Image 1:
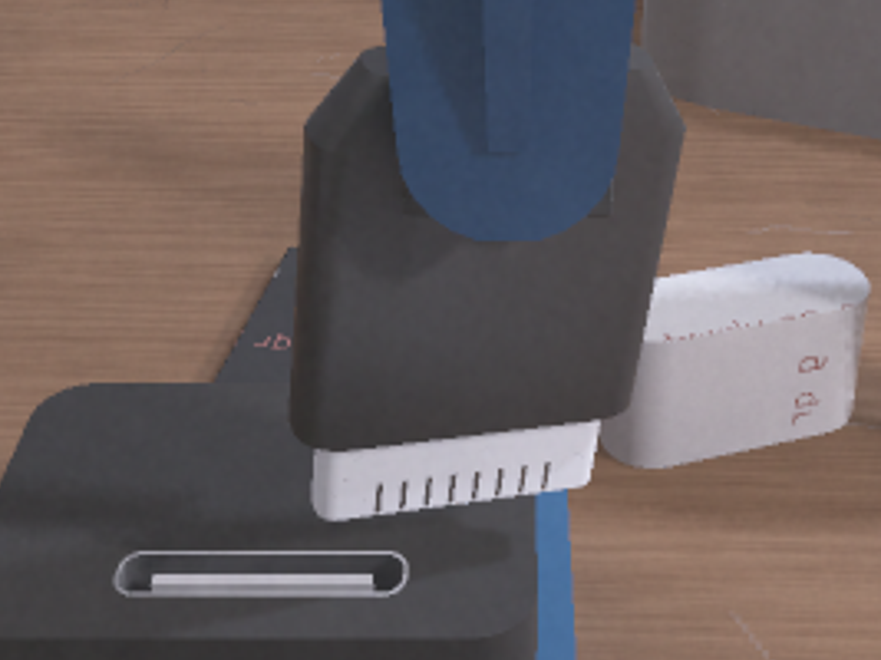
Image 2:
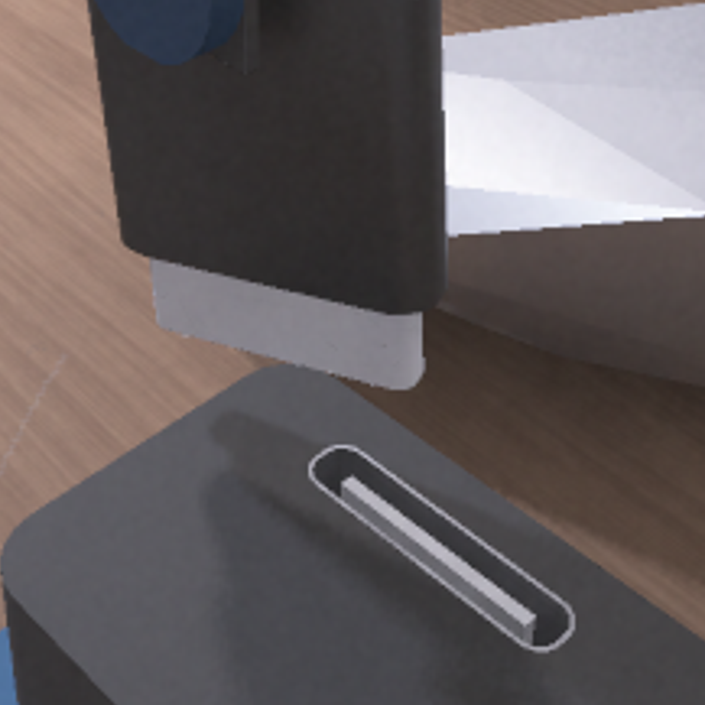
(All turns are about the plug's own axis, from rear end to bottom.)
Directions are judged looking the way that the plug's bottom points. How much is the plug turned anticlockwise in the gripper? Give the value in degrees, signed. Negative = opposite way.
19
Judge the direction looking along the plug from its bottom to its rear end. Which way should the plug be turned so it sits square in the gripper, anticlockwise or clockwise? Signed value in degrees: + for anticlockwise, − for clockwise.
19
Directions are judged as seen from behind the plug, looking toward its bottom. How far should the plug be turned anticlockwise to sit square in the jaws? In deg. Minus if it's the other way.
-19
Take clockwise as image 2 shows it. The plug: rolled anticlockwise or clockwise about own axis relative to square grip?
Anticlockwise
